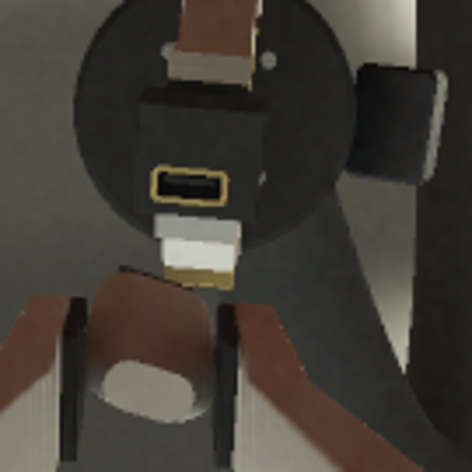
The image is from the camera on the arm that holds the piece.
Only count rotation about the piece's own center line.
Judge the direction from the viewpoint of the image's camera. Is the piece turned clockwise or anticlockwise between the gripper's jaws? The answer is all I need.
Clockwise
